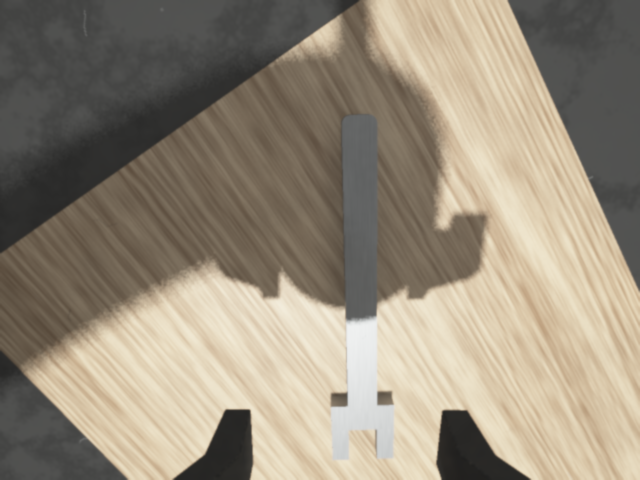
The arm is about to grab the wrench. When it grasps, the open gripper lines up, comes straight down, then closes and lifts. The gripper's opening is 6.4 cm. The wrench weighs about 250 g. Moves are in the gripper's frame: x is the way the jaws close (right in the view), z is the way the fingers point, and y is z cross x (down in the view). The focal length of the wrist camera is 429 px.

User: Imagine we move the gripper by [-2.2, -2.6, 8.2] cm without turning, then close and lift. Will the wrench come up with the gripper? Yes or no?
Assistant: No

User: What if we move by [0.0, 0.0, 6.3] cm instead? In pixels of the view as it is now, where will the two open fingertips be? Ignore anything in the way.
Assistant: [271, 340] and [403, 341]

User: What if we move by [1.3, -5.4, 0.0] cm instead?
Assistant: [287, 293] and [496, 294]

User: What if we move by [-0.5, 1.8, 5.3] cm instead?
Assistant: [258, 386] and [394, 386]

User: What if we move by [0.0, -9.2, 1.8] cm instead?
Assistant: [249, 160] and [449, 162]

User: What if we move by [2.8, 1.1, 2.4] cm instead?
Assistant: [330, 415] and [488, 416]

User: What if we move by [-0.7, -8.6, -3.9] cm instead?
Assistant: [167, 226] and [493, 228]

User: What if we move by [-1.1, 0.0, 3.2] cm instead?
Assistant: [236, 381] and [390, 381]

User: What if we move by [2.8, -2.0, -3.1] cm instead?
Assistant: [340, 463] and [585, 464]
